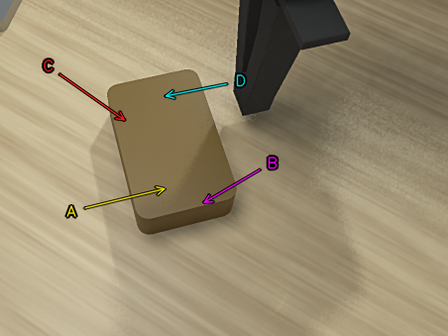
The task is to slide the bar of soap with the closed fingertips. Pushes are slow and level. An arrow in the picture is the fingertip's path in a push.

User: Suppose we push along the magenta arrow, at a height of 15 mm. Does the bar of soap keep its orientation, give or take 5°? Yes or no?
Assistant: No
